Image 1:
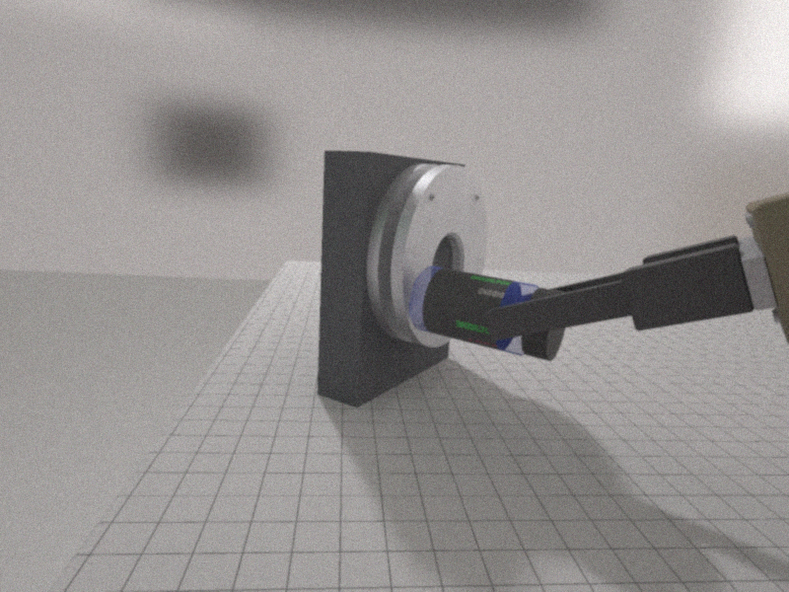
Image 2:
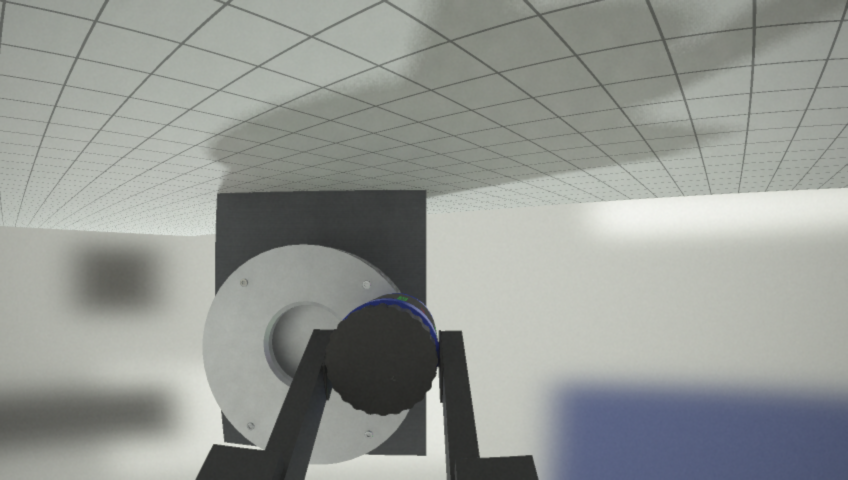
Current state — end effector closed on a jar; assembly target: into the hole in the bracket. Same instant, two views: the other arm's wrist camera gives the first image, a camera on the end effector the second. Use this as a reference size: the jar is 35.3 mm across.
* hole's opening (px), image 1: (448, 268)
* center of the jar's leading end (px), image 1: (423, 297)
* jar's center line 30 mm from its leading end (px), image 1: (474, 308)
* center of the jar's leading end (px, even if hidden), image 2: (396, 331)
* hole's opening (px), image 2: (307, 347)
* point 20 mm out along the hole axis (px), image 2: (295, 355)
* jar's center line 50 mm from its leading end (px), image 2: (387, 349)
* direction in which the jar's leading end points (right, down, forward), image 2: [0.01, 0.08, 1.00]
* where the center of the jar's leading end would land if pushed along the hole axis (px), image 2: (397, 329)
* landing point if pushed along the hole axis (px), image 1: (411, 295)
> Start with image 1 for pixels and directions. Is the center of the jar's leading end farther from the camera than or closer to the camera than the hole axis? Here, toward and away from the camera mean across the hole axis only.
closer
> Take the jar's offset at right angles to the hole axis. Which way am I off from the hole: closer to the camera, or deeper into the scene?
Closer to the camera.
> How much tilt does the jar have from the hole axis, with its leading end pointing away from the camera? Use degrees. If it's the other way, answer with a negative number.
-0.6
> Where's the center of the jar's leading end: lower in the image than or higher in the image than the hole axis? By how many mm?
lower, 18.8 mm
